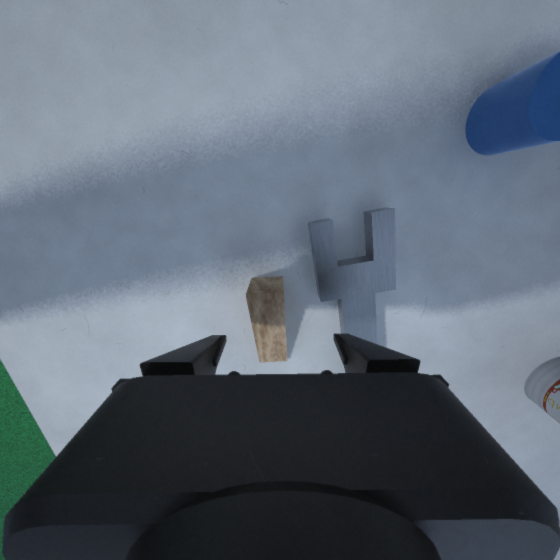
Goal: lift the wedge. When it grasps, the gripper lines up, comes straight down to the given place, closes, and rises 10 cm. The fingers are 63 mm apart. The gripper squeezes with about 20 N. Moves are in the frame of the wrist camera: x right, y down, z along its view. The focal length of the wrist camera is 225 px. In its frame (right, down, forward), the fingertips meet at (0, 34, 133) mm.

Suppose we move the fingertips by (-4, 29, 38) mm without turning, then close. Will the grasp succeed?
No

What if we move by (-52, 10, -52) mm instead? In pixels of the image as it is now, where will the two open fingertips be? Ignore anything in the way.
(46, 402) and (222, 400)

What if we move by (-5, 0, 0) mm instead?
(218, 337) and (324, 336)
